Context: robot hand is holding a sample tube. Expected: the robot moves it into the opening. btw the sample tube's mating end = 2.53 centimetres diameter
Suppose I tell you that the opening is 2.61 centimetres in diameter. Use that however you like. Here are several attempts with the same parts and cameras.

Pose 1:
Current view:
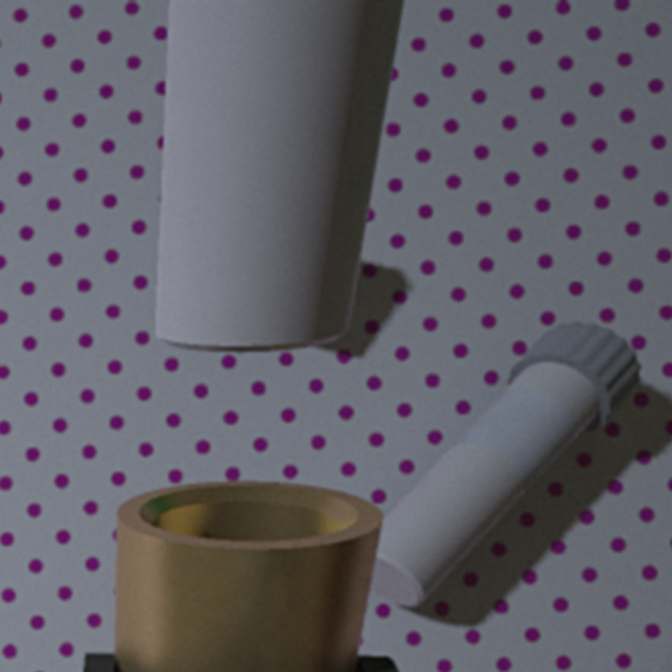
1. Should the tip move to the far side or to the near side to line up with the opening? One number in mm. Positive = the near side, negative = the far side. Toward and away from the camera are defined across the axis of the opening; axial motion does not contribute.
6.5
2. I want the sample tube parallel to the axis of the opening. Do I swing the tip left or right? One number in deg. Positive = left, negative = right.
-1
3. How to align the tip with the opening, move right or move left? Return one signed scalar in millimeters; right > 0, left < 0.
1.7
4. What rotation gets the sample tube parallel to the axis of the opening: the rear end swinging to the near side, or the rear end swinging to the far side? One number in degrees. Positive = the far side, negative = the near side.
5
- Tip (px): (248, 337)
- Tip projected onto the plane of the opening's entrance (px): (234, 498)

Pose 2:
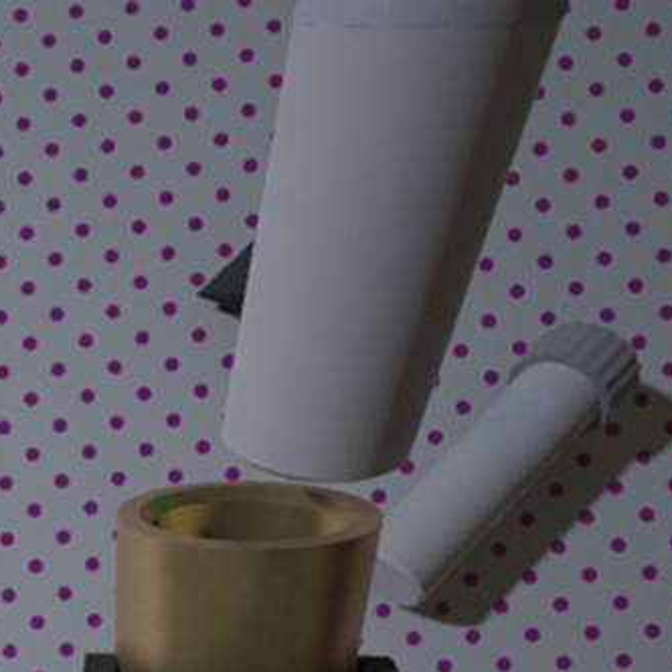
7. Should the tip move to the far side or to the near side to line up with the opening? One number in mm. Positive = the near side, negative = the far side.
5.0
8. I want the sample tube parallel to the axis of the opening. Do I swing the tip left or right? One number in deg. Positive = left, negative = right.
-6
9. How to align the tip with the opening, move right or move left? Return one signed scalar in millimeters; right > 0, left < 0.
-8.1
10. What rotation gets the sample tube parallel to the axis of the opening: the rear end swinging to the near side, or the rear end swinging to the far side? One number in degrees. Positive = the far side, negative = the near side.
12
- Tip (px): (312, 446)
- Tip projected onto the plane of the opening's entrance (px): (304, 502)

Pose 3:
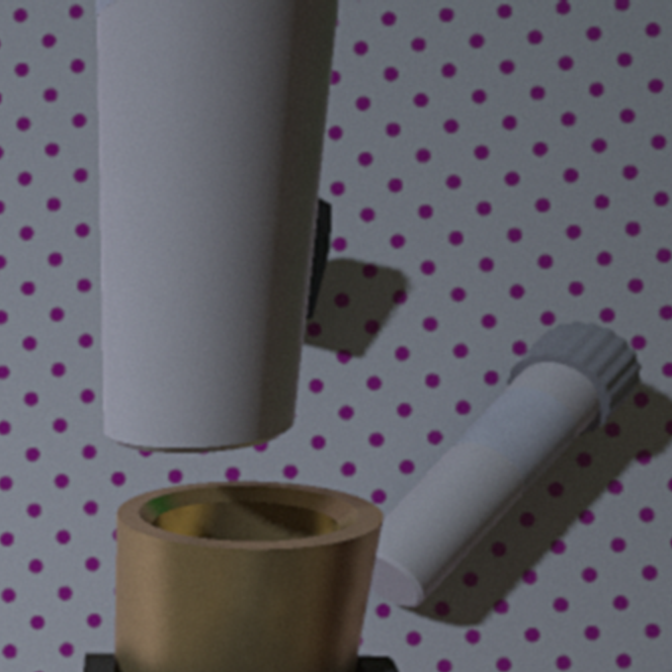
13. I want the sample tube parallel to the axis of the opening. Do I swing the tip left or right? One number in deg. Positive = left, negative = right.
1
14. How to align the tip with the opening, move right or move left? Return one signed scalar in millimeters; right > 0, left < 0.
7.4
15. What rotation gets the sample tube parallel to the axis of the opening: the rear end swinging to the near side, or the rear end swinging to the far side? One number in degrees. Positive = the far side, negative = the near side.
3
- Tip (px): (196, 432)
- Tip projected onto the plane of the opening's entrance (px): (191, 512)

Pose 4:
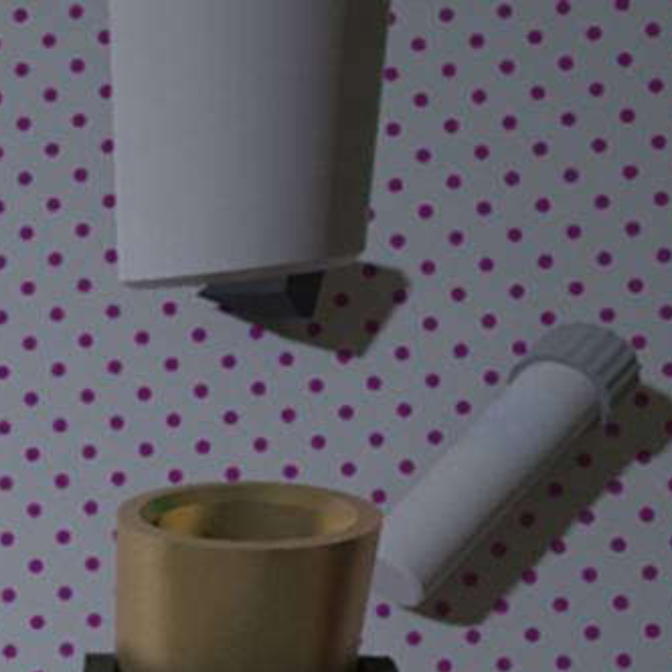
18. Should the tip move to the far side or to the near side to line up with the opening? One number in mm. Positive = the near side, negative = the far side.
-16.8
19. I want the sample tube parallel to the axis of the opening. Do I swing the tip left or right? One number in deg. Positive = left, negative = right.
3
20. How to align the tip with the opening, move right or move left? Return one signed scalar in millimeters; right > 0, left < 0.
3.4
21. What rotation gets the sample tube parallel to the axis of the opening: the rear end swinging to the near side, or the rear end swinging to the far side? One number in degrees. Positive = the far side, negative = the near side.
1
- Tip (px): (237, 276)
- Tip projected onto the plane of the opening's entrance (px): (215, 544)

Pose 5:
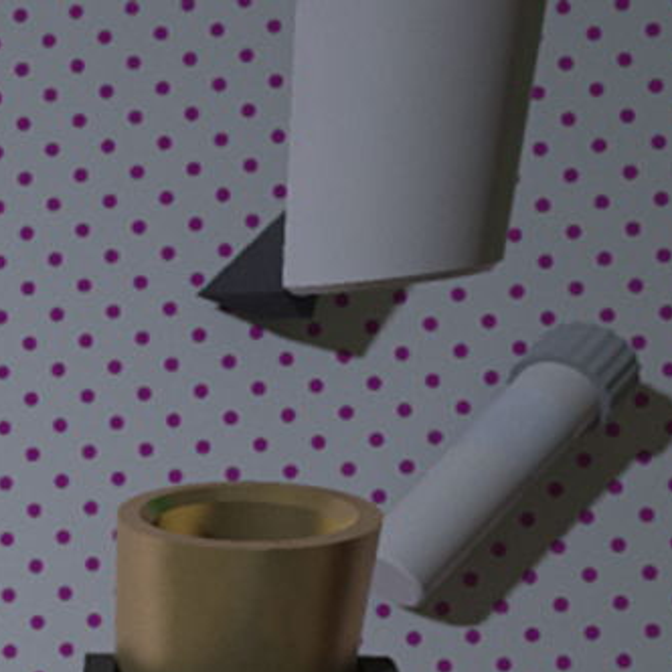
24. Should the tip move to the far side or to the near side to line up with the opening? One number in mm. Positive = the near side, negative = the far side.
7.6
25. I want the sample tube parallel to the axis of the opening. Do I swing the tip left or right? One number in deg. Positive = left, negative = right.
4
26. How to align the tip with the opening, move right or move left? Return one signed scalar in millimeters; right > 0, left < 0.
-14.3
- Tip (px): (387, 281)
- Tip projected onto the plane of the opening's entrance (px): (351, 500)

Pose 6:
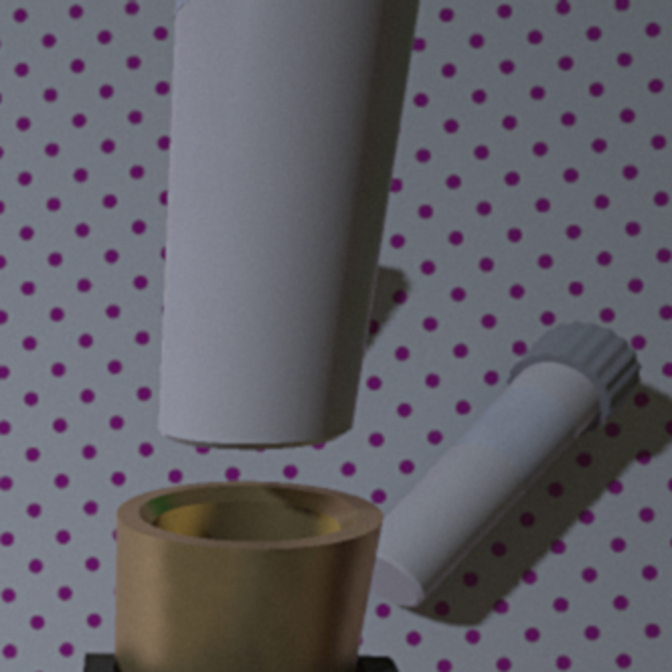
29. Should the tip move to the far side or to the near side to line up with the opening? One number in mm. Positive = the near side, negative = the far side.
0.0
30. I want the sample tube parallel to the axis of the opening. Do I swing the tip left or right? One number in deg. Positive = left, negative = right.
0
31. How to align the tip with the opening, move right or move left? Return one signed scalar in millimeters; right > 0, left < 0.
0.0
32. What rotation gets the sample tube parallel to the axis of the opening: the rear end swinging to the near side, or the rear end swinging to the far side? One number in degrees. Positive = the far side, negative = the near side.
0
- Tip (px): (252, 433)
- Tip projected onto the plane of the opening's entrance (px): (244, 510)

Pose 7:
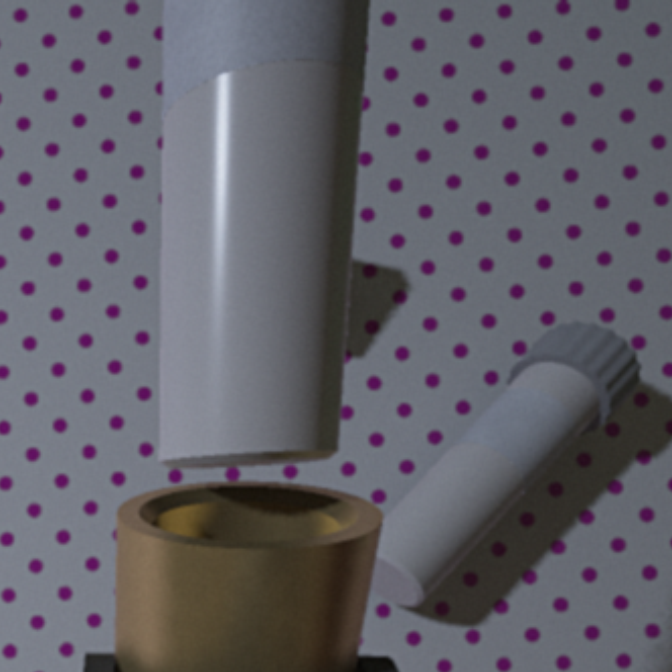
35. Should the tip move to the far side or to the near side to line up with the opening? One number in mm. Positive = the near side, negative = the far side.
7.3
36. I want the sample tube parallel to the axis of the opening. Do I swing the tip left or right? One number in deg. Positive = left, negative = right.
3
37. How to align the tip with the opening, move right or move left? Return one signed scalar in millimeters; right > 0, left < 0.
0.5
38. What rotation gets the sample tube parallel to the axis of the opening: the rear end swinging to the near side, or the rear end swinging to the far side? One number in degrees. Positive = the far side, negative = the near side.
-14
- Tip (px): (245, 464)
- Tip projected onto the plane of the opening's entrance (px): (242, 497)

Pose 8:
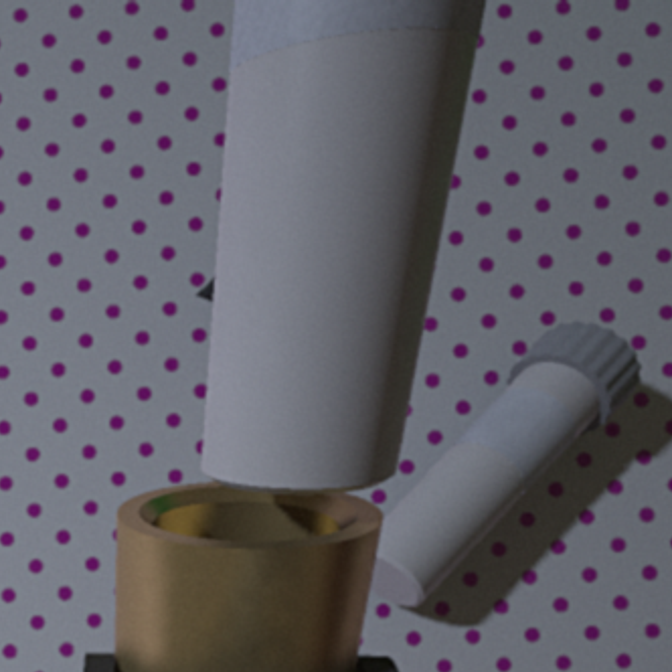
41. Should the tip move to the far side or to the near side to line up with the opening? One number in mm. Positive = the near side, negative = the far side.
0.0
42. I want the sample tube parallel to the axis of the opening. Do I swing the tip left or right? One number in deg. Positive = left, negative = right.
0
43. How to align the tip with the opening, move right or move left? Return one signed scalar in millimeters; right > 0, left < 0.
-6.2
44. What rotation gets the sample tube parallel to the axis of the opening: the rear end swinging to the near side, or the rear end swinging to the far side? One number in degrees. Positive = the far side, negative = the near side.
-1
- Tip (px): (294, 475)
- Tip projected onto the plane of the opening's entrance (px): (290, 511)
